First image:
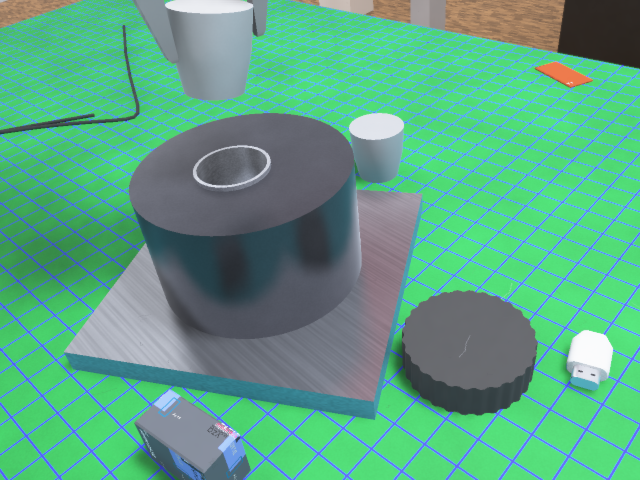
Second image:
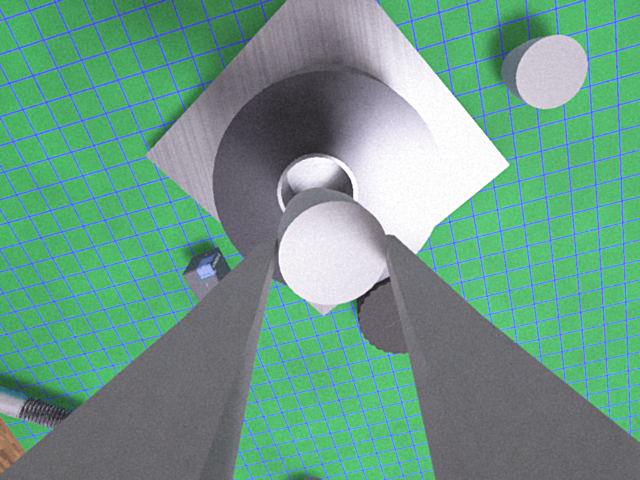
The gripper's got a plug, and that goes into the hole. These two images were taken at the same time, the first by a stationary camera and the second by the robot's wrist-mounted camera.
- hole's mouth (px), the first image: [231, 165]
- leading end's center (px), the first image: [214, 90]
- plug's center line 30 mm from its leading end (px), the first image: [210, 13]
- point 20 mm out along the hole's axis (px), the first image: [222, 125]
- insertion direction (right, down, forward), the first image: [0.10, 0.78, 0.62]
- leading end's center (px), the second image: [316, 220]
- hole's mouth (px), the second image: [317, 193]
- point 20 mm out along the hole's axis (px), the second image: [316, 209]
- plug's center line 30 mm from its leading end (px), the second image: [332, 251]
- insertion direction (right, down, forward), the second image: [0.00, -0.38, 0.92]
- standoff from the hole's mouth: 35.2 mm
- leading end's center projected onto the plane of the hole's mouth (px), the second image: [318, 191]
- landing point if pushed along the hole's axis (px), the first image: [231, 164]

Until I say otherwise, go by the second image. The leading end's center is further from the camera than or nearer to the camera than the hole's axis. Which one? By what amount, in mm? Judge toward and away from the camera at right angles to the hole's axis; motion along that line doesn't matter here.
nearer, 1.1 mm

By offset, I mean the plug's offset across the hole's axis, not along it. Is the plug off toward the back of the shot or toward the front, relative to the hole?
Toward the front

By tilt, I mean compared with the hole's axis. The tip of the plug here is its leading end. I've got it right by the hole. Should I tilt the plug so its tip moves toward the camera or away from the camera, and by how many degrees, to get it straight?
Tip toward the camera, 3°

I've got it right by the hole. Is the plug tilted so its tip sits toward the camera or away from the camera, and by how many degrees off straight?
Tip away from the camera, 3°

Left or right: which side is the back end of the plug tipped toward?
Right

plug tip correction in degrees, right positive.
10

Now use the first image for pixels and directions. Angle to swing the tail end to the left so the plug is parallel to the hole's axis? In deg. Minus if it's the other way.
9

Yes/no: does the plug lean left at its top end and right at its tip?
no

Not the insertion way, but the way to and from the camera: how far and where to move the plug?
1.1 mm closer to the camera

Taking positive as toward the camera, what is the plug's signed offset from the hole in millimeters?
-1.1 mm
